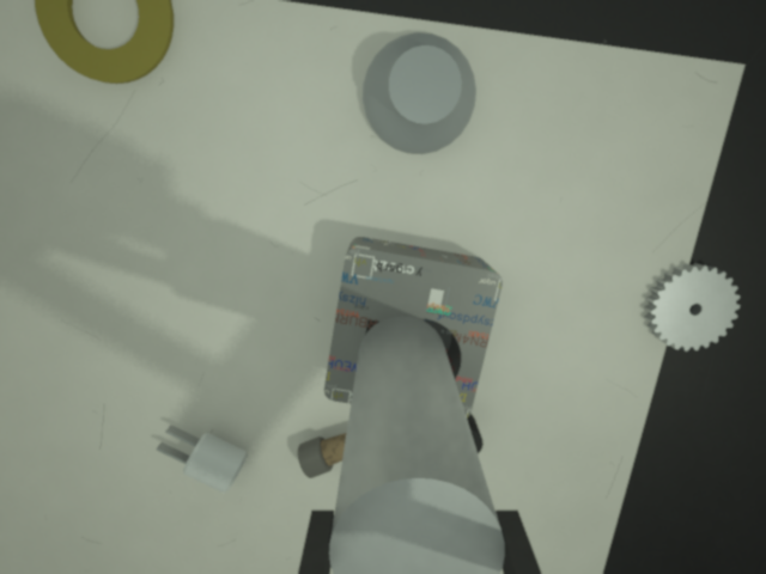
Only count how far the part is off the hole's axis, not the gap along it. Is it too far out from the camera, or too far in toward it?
Too far in toward the camera, 3.4 mm.
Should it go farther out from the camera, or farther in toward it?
Farther out from the camera, 3.4 mm.
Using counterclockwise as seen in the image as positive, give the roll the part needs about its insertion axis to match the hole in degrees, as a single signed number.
-10
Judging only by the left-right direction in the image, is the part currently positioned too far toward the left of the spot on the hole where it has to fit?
Yes
